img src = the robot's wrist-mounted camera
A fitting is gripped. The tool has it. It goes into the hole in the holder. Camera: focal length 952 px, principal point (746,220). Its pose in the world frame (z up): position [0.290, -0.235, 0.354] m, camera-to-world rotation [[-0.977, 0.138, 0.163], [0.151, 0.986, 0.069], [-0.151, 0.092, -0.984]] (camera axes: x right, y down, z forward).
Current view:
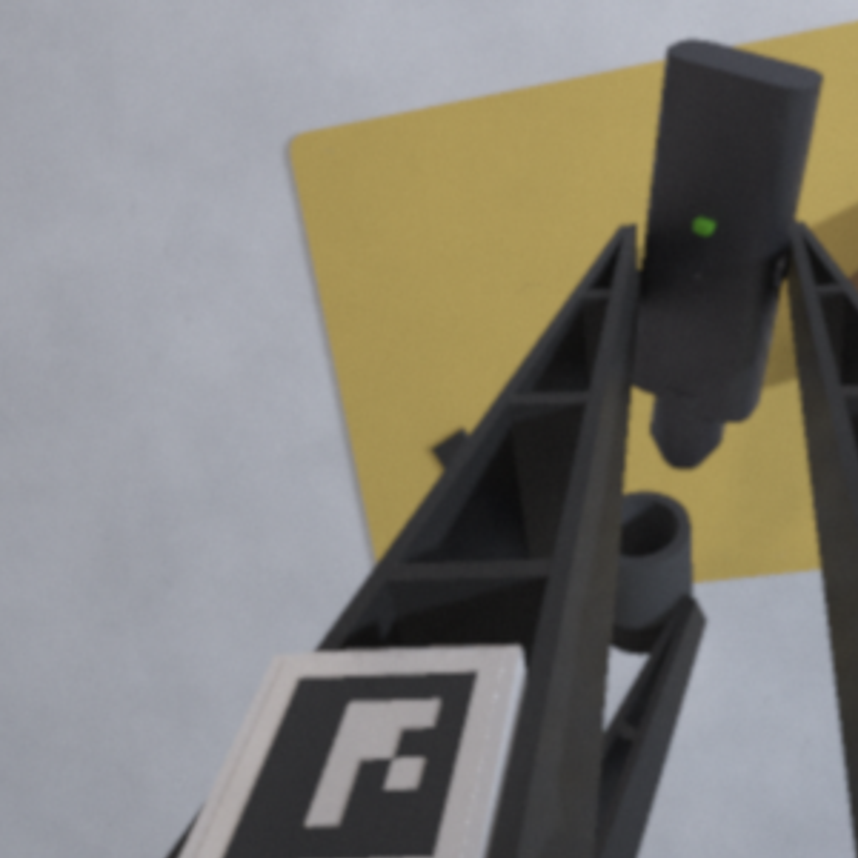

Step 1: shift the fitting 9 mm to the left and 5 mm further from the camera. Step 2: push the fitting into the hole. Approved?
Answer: Not yet. Swing the fitting's tail end 9° to the left, pivoting on its tip. Then make that move, and slide it straight in.
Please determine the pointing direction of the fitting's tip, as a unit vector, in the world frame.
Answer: [0.34, 0.88, -0.33]
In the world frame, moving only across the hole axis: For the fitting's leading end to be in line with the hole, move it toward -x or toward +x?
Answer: +x
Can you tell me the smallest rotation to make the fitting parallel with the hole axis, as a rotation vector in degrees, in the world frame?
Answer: [-1, 4, 8]
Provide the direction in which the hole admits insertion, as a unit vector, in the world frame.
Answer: [0.20, 0.91, -0.37]
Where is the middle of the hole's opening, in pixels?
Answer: (639,527)
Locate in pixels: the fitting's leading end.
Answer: (682,455)
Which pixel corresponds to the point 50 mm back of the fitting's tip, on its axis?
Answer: (722,204)
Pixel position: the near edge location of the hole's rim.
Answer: (640,557)
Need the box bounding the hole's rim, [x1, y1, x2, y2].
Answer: [600, 499, 679, 557]
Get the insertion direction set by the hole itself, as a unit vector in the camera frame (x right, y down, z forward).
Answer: [0.00, 0.89, 0.46]
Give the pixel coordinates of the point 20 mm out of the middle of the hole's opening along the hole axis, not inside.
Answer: (634,445)
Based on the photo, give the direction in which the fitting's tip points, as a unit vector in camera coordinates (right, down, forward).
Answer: [-0.15, 0.88, 0.44]
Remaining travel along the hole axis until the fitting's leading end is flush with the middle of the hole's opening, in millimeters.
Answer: 21 mm
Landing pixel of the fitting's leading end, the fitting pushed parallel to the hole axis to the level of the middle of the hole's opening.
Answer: (686,541)
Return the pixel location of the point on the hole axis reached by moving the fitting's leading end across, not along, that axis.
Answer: (633,442)
